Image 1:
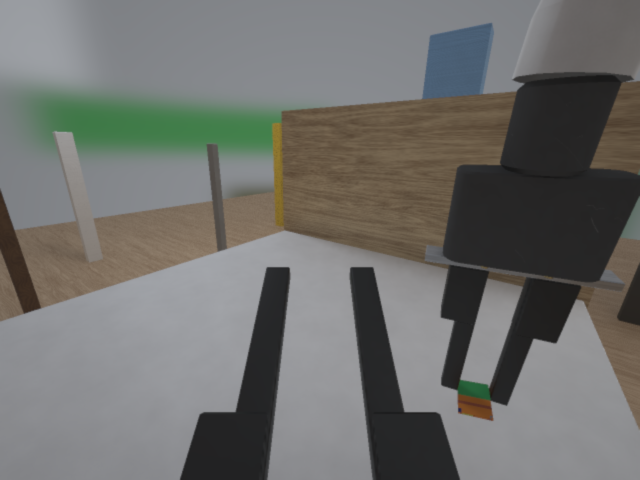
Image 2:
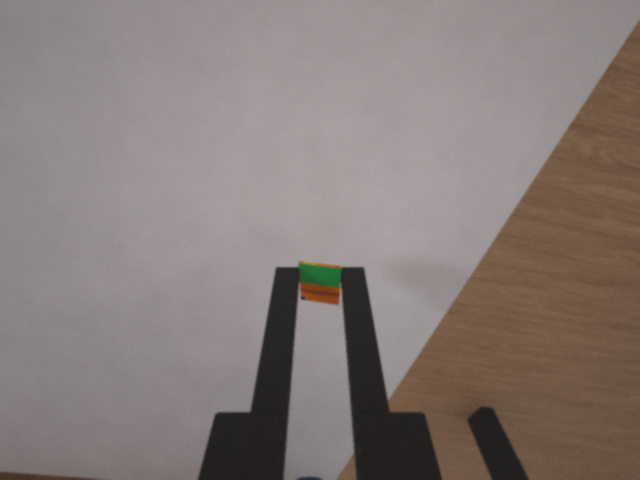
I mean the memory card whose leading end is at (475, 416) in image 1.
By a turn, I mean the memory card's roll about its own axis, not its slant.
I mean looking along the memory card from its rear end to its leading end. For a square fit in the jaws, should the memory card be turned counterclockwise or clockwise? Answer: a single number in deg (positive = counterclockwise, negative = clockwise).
+10
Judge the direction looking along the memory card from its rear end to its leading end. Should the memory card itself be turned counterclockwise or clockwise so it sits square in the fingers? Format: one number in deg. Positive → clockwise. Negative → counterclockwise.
-10
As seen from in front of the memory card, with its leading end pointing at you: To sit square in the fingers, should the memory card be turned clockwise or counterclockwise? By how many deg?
10° clockwise
